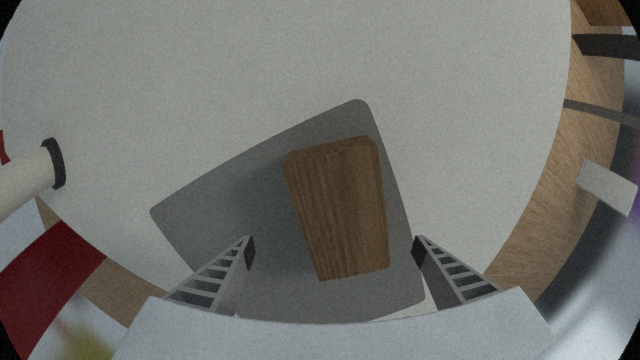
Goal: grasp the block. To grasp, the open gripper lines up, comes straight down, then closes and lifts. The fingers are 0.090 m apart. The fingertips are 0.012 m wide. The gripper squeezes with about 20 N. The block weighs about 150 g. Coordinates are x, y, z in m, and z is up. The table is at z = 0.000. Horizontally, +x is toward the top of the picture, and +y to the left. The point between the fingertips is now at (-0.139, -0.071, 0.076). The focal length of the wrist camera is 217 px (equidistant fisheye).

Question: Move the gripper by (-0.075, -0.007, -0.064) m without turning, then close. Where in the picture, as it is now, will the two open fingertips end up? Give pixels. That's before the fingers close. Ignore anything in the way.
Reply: (289, 264) and (379, 263)

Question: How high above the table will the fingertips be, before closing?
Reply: 0.012 m

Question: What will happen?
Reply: It slips out as the fingers close.

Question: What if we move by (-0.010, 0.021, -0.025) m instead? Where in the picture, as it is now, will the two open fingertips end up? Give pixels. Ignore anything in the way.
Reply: (236, 232) and (367, 235)

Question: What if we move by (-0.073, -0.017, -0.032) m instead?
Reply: (297, 287) and (398, 283)
